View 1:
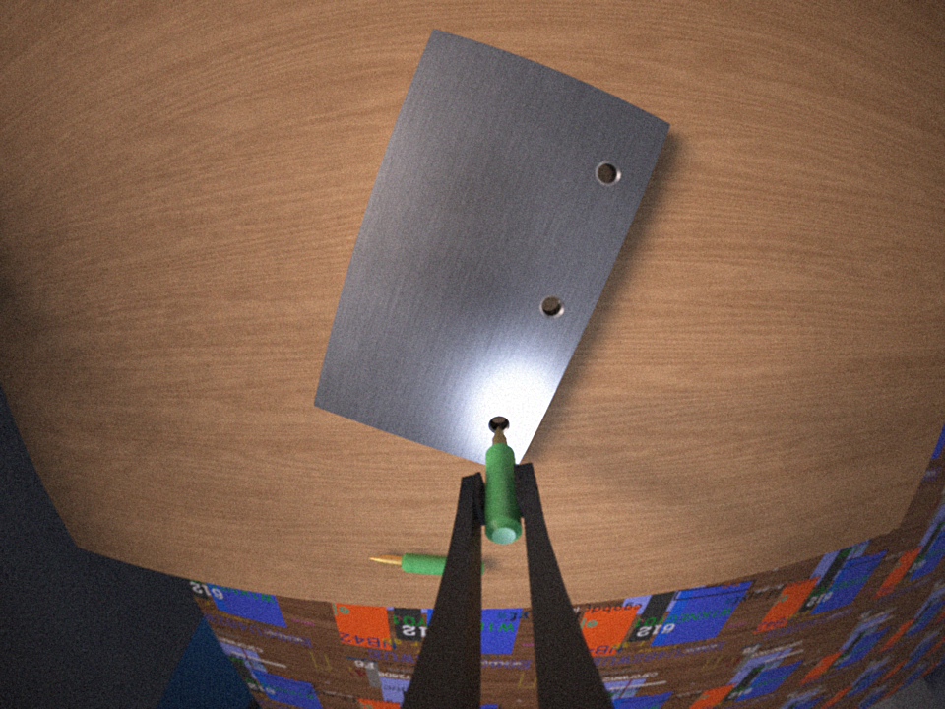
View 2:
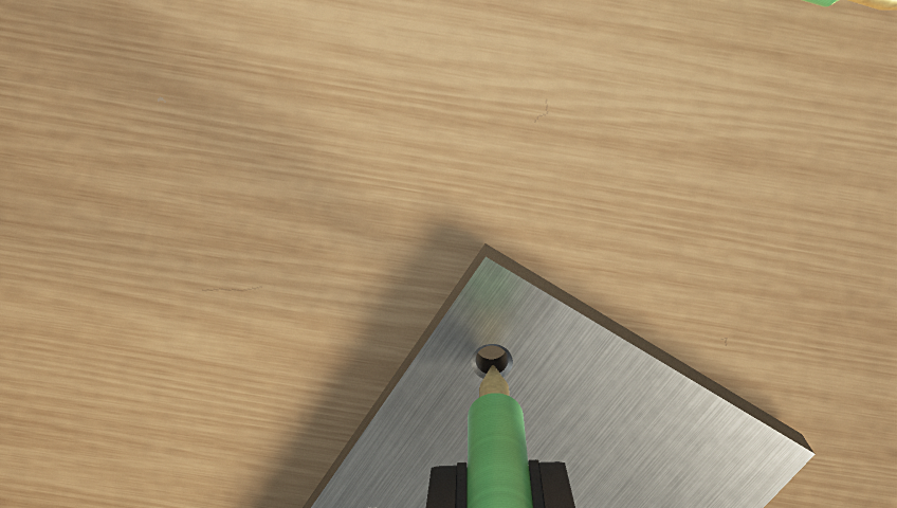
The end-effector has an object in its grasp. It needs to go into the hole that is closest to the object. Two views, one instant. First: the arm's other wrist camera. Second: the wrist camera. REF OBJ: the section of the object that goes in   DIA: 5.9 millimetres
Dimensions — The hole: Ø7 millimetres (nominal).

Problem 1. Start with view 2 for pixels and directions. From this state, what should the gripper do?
It's lined up and straight, so guide it straight in.
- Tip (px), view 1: (498, 427)
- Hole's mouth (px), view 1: (499, 425)
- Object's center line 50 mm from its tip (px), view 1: (502, 515)
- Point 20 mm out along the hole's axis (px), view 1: (500, 453)
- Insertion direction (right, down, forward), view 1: [0.02, -0.36, 0.93]
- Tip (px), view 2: (492, 367)
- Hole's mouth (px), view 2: (492, 362)
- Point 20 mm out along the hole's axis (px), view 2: (494, 414)
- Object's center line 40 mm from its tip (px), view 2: (498, 488)
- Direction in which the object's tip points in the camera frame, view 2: [0.03, -0.36, 0.93]
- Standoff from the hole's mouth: 2 mm
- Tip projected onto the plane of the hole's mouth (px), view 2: (492, 362)
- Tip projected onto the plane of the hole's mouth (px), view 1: (498, 425)

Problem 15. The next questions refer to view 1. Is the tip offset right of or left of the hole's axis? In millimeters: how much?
0 mm

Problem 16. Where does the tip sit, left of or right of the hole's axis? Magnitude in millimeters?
0 mm
